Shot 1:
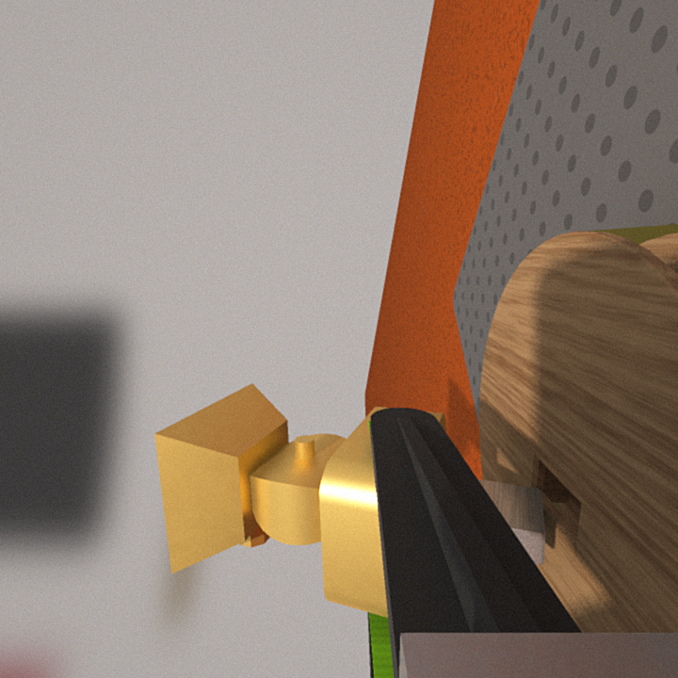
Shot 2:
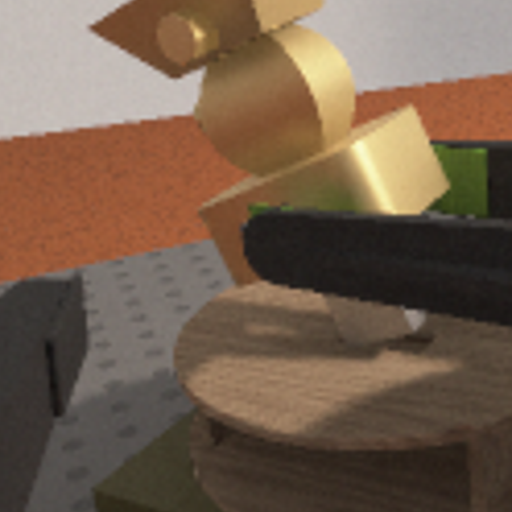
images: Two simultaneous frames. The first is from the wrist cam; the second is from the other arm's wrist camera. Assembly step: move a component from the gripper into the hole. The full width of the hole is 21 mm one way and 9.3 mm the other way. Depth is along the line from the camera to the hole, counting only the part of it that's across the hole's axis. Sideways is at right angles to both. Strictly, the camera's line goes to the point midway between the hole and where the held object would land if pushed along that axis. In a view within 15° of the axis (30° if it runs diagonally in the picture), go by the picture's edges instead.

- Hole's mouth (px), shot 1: [552, 497]
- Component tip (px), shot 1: [542, 524]
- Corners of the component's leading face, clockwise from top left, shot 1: [541, 490], [545, 533], [543, 563], [539, 516]
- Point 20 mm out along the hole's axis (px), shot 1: [468, 497]
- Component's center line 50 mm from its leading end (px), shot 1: [342, 488]
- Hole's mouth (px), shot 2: [384, 337]
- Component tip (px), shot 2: [387, 334]
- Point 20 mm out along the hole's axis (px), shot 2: [377, 260]
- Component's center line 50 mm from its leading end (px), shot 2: [294, 140]
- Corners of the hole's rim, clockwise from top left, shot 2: [337, 339], [356, 323], [433, 335], [415, 352]
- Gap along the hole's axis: 4 mm
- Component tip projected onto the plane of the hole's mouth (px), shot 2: [389, 347]
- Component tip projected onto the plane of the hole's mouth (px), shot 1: [558, 524]
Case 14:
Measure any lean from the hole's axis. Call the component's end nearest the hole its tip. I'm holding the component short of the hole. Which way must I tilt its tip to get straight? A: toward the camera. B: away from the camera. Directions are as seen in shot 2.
B
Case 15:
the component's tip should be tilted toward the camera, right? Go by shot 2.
no
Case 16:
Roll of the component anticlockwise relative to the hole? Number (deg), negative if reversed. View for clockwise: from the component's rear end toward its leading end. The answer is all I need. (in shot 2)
0
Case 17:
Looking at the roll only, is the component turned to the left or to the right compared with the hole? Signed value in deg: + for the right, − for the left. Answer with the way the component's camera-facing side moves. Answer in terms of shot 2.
0
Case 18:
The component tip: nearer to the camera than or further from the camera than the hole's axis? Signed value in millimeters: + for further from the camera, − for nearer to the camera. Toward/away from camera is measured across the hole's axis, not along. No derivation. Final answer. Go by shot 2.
-6
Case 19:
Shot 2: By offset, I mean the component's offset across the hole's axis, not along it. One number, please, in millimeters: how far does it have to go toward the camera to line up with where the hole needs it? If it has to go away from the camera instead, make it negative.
-6 mm
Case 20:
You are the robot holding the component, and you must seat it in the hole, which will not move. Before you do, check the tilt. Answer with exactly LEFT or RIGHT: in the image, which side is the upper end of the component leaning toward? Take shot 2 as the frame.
LEFT
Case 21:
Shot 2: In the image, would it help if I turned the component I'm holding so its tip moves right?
No
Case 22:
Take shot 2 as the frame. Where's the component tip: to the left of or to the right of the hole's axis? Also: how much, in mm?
Right, 1 mm
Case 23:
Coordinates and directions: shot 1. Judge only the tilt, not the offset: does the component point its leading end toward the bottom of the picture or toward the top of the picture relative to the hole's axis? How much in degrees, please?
Down, 10 degrees
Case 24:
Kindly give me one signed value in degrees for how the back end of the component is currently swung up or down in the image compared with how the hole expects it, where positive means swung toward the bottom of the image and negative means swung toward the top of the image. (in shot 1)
-10°
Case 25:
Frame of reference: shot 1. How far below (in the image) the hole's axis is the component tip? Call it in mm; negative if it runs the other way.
6
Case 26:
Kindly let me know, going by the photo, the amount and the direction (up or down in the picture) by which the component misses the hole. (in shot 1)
Down, 6 mm
